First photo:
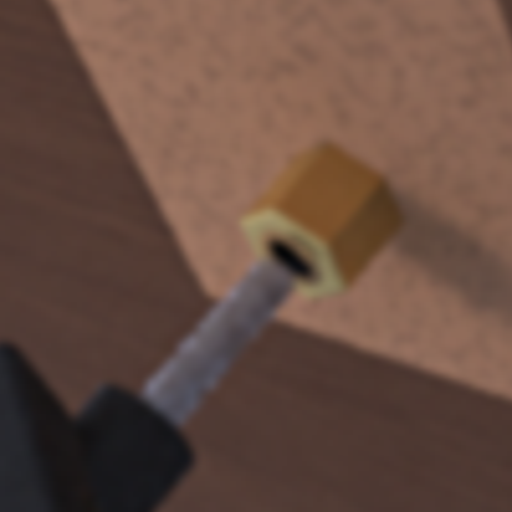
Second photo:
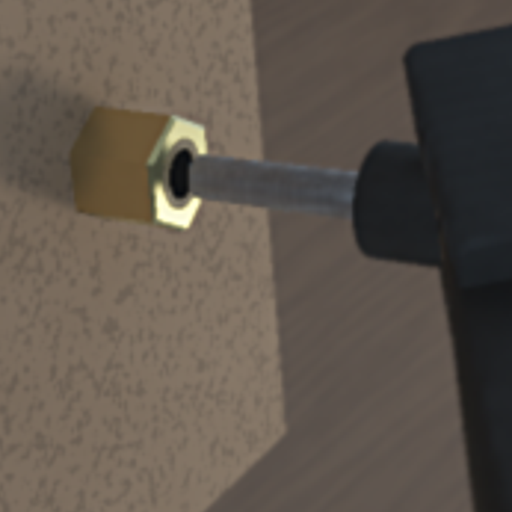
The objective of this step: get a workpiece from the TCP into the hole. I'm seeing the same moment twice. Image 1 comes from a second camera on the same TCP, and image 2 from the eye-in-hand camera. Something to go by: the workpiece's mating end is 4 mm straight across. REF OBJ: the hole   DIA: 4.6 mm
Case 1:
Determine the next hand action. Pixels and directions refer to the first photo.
It's lined up and straight, so slide it straight in.
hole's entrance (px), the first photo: (290, 258)
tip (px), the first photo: (280, 270)
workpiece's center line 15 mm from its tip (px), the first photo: (169, 400)
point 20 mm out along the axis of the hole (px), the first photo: (140, 432)
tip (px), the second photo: (194, 175)
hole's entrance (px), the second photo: (181, 174)
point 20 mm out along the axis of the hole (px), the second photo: (386, 201)
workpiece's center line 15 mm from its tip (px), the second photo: (347, 195)
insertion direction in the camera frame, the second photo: [-0.88, -0.13, 0.46]
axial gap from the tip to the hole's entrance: 1 mm
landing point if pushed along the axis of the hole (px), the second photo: (181, 174)
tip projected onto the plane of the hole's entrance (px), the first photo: (290, 258)
